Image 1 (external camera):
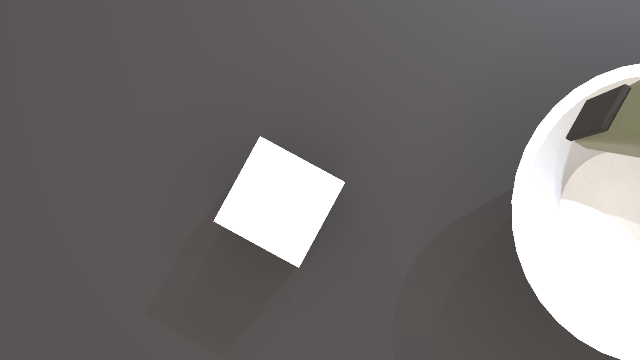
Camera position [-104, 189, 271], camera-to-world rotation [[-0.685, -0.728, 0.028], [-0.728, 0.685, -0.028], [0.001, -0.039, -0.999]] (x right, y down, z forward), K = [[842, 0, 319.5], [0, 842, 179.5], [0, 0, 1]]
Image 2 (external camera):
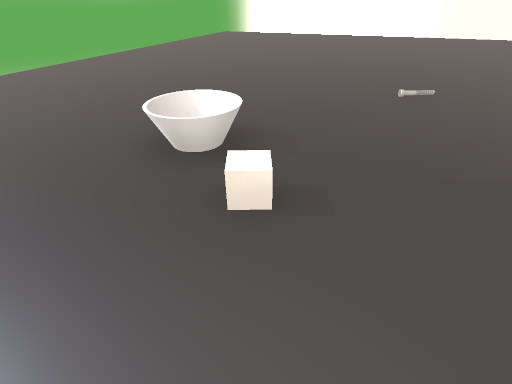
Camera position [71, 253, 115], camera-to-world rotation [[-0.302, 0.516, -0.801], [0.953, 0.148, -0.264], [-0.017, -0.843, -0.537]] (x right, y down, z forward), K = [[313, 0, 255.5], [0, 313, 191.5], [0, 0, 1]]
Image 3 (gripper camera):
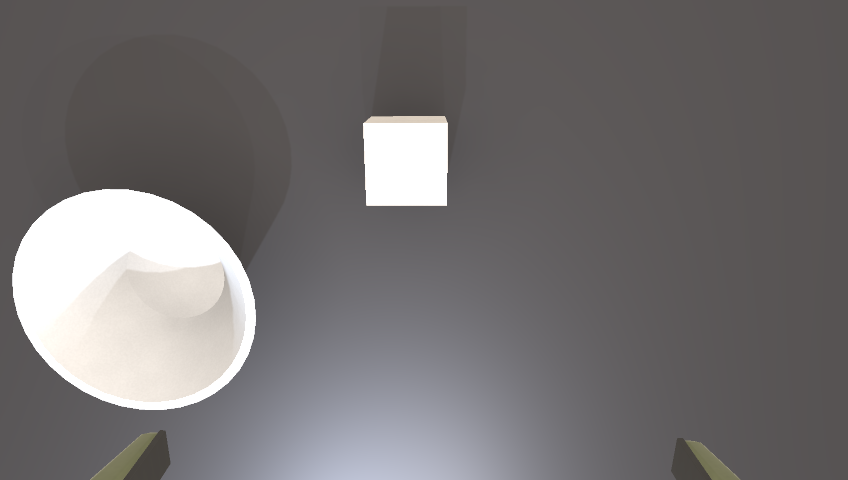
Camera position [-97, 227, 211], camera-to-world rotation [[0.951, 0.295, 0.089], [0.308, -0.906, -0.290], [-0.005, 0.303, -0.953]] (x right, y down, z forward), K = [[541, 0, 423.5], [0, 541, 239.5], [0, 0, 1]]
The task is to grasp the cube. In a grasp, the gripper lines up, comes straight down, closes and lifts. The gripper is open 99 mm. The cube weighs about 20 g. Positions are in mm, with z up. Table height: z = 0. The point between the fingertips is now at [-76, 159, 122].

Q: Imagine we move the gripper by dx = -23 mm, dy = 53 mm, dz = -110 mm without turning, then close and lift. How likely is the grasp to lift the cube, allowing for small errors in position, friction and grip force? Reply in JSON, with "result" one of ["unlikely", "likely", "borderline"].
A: {"result": "borderline"}

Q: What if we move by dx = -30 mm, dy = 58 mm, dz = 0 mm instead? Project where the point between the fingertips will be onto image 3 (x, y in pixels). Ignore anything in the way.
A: [354, 115]

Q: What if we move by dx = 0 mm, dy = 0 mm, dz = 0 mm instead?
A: [420, 451]

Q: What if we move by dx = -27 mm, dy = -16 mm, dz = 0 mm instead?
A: [269, 477]

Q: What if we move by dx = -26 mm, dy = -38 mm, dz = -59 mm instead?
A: [307, 398]

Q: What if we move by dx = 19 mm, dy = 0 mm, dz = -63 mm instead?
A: [481, 329]
